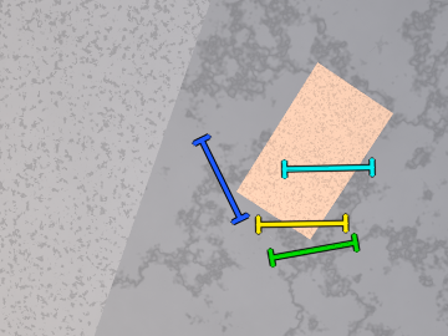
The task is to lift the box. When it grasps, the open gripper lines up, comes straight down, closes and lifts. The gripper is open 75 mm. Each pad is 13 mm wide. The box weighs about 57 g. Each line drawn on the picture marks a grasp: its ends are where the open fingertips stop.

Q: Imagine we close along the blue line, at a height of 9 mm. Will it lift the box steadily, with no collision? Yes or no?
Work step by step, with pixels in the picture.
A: Open fingertips: [201, 140] and [240, 218]
Way in: clear.
Between the pads: nothing. They close 6 mm to the side of it.
Answer: No
